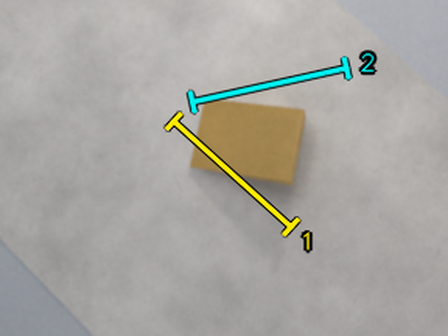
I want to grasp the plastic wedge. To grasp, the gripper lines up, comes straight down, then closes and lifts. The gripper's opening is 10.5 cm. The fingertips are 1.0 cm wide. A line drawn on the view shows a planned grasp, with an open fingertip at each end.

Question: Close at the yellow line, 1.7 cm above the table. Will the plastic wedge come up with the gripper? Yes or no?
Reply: No
